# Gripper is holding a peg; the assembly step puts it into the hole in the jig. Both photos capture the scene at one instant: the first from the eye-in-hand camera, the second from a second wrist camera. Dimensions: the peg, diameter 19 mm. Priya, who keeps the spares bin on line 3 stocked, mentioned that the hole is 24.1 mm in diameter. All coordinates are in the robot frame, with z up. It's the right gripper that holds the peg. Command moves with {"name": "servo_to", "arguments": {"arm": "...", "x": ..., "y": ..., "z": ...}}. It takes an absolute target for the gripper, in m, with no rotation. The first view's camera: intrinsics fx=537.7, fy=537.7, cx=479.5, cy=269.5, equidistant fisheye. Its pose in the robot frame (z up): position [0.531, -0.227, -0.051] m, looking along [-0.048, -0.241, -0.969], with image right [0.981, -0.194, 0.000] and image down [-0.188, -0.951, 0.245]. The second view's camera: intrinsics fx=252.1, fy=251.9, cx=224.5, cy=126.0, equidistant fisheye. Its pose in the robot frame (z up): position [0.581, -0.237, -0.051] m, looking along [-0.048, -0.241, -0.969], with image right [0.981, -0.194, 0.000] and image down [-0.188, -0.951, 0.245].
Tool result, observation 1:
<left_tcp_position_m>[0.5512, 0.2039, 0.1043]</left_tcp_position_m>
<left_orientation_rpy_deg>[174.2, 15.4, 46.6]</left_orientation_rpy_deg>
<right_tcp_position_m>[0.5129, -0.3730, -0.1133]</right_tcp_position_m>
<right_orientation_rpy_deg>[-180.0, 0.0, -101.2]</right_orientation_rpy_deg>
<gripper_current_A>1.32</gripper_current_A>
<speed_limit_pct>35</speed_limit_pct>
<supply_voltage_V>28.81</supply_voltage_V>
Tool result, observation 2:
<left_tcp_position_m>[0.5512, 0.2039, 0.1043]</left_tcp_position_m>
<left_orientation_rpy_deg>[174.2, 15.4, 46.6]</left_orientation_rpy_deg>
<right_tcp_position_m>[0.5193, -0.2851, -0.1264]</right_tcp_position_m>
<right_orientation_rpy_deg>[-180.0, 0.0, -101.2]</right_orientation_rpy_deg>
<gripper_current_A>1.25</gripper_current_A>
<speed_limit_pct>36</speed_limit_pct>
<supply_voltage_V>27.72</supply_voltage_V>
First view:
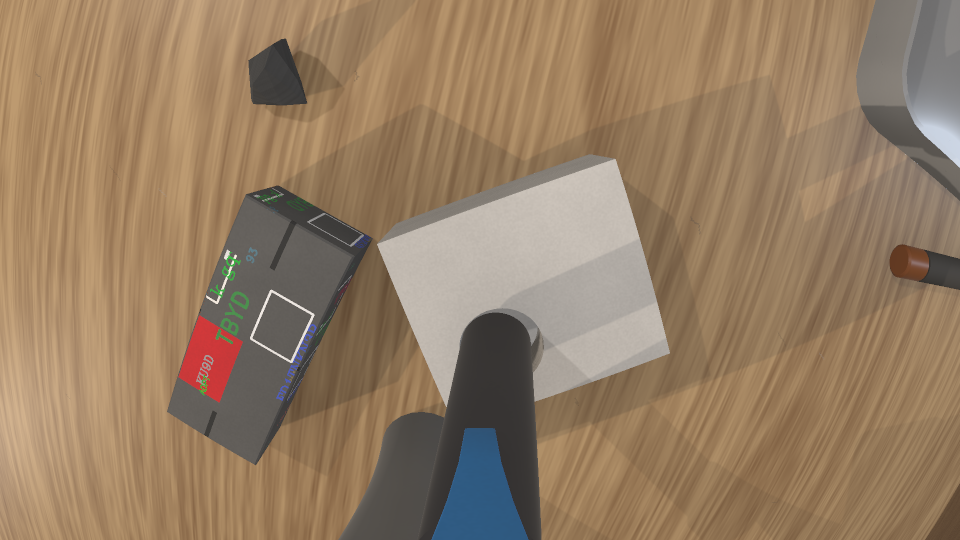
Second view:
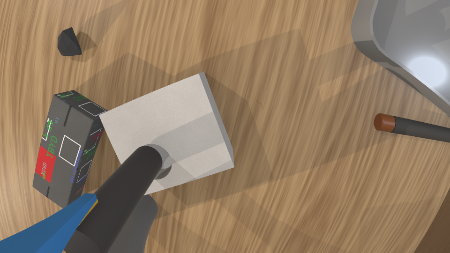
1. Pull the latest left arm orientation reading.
[174.2, 15.4, 46.6]

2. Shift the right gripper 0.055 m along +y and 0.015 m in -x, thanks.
{"name": "servo_to", "arguments": {"arm": "right", "x": 0.5043, "y": -0.2301, "z": -0.1264}}

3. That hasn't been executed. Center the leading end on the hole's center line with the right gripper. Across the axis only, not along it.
{"name": "servo_to", "arguments": {"arm": "right", "x": 0.5204, "y": -0.2886, "z": -0.1264}}
